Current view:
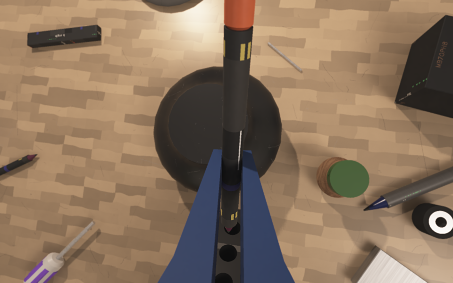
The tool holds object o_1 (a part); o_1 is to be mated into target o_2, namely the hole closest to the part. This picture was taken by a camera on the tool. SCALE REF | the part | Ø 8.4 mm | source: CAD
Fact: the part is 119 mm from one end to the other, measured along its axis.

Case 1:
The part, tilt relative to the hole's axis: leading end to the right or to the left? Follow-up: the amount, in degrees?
0°

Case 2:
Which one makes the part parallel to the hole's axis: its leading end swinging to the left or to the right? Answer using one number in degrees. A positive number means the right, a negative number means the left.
0

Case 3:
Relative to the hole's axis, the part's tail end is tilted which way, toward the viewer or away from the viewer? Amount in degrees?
0°

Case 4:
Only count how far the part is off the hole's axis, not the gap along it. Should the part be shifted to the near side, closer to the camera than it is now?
No

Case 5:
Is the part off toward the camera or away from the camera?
toward the camera
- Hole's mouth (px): [228, 252]
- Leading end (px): [228, 231]
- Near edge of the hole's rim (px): [227, 261]
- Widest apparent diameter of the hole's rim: 18 px
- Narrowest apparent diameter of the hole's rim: 17 px
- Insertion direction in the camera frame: [-0.01, 0.76, 0.65]
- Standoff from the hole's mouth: 2.77 cm
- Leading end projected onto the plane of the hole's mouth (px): [227, 256]
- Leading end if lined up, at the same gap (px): [229, 227]
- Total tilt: 1°
